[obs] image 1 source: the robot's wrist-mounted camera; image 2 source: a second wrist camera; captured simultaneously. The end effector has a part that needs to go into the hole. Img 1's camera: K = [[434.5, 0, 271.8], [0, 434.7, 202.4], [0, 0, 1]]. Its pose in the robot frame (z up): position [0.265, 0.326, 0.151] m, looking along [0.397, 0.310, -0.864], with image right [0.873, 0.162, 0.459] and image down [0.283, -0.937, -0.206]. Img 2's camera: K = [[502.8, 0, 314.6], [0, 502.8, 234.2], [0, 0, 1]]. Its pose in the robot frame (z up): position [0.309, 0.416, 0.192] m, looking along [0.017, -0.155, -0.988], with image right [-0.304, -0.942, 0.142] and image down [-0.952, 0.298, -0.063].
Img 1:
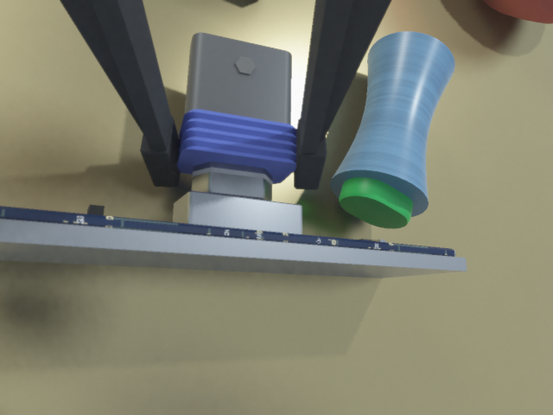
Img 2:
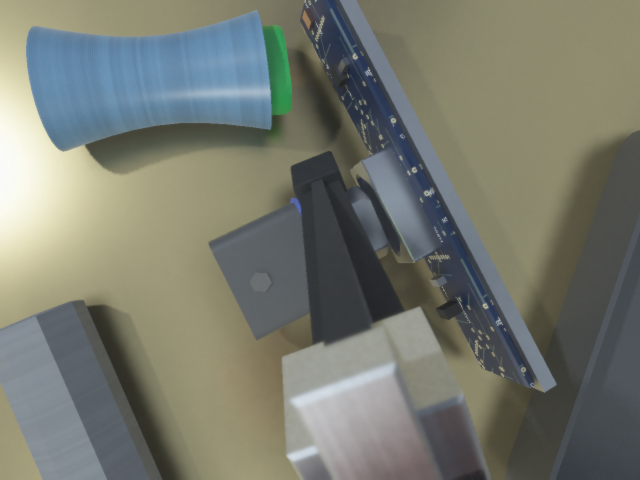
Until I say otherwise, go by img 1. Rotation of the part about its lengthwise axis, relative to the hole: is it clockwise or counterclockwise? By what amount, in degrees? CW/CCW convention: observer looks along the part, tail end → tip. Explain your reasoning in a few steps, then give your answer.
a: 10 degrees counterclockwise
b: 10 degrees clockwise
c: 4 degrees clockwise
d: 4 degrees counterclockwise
Across its tip, its midline runs from (196, 193) to (271, 201)
Matched to the hole, that would run from (197, 191) to (268, 203)
So it's rolled about 10° clockwise
Answer: b
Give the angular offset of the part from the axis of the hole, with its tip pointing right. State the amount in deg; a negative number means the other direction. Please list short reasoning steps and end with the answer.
Tip at (234, 197)
50 mm back along its center line: (241, 61)
If it were straight, that would be at (238, 59)
The difference has a component of 2.9 px right
At about 2.86 px/mm, that's 2.9 / 2.86 = 1.0 mm
Its tail end leans asin(1.0 / 50) = 1° that way, so its tip points left
Answer: -1
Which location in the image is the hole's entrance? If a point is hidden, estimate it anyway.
(238, 203)
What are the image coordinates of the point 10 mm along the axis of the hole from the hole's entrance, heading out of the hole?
(239, 174)
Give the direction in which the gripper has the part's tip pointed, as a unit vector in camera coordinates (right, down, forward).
[-0.02, 0.96, -0.27]
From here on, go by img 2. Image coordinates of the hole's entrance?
(380, 214)
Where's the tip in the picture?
(376, 220)
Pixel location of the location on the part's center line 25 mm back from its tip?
(311, 252)
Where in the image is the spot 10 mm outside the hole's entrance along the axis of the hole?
(355, 228)
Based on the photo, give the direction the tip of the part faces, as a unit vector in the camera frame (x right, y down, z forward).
[0.89, -0.44, 0.14]
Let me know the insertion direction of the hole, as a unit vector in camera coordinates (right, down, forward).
[0.87, -0.46, 0.16]
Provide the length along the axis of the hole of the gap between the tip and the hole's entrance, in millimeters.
2.1
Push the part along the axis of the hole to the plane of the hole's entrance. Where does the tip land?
(381, 217)
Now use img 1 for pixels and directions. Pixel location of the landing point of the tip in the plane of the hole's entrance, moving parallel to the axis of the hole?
(234, 204)
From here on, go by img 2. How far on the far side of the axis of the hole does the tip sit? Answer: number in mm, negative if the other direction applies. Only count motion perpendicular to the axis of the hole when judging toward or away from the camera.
0.9
